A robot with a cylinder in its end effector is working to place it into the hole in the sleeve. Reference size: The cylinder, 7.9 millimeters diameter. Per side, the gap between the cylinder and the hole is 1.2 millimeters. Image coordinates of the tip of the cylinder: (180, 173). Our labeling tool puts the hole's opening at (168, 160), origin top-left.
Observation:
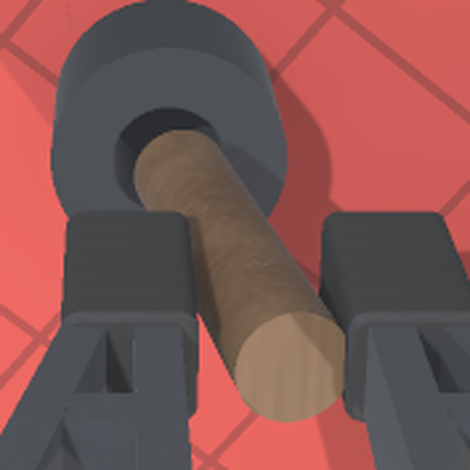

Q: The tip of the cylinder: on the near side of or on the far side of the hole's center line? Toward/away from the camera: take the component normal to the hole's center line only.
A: Near side
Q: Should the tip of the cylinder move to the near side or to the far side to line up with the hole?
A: Far side
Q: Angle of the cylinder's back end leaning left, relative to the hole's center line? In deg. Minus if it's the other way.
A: -10
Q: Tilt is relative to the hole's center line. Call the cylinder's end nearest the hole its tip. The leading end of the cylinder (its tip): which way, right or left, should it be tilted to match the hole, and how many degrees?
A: Right, 10°
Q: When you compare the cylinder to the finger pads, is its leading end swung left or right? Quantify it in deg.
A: 10° left
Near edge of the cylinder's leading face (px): (176, 130)
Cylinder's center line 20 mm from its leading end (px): (236, 270)
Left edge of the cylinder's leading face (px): (134, 181)
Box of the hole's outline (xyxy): [112, 107, 225, 212]
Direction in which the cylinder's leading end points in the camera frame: [-0.17, -0.29, 0.94]
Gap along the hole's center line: 11 mm
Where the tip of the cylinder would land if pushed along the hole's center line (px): (175, 130)
